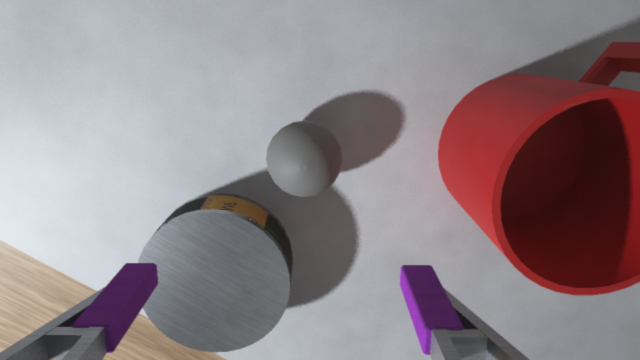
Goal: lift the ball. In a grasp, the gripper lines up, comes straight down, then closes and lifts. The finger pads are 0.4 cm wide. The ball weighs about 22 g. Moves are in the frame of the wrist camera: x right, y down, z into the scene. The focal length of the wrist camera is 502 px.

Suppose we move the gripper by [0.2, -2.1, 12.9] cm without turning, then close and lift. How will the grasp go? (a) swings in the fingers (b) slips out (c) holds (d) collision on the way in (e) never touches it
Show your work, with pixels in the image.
Open fingertips: [237, 191] and [364, 192]
Their height above the table: 2.6 cm
Way in: clear.
The fingers overlap it by 0.9 cm from their tips.
They meet a corner or a slope.
That's too steep for friction to hold.
Answer: b

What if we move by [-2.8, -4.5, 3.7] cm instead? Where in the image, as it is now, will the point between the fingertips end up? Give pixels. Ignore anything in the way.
[209, 128]

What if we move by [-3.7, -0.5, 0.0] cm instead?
[150, 257]

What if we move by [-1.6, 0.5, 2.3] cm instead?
[236, 275]
